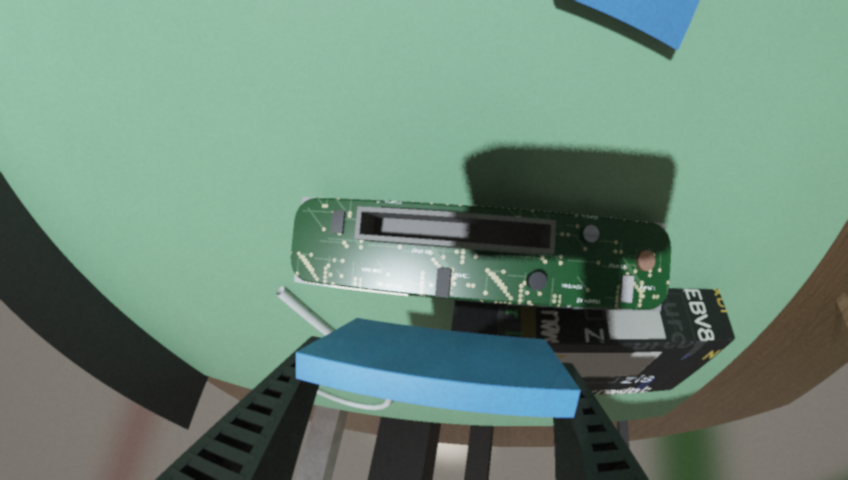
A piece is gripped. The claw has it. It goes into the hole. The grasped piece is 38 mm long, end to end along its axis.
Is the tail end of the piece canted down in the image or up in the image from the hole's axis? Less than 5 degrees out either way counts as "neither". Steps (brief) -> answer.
Leading end at [448, 340]
30 mm back along its center line: [436, 376]
If it were straight, that would be at [438, 371]
The difference has a component of 5.6 px down in the image
At about 4.28 px/mm, that's 5.6 / 4.28 = 1.3 mm
Its tail end leans asin(1.3 / 30) = 2° that way, so its leading end points up in the image
Final answer: neither
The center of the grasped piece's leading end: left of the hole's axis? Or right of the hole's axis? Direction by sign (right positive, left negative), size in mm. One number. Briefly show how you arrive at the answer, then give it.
Leading end at [448, 340], hole at [453, 229]
Gap along the axis ≈ 1.5 mm
Pushed straight in, it lands at [448, 339]
Its miss has a component of 5.1 px left
Scale that way ≈ 3.31 px/mm
Offset = 5.1 / 3.31 = 1.5 mm
Final answer: -1.5
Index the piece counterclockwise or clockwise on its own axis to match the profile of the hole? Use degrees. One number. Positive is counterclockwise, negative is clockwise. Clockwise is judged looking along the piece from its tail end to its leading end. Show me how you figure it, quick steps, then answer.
Across its leading end, its midline runs from [356, 326] to [543, 349]
Matched to the hole, that would run from [356, 328] to [543, 347]
So it's rolled about 1° clockwise
Final answer: 1
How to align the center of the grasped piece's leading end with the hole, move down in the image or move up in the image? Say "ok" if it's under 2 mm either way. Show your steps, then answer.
Leading end at [448, 340], hole at [453, 229]
Gap along the axis ≈ 1.5 mm
Pushed straight in, it lands at [448, 339]
Its miss has a component of 111.0 px down in the image
Scale that way ≈ 3.3 px/mm
Offset = 111.0 / 3.3 = 33.6 mm
Final answer: Up
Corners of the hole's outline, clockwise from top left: [361, 211], [551, 224], [549, 248], [359, 234]
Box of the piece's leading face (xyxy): [356, 317, 544, 358]
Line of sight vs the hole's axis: 6 degrees
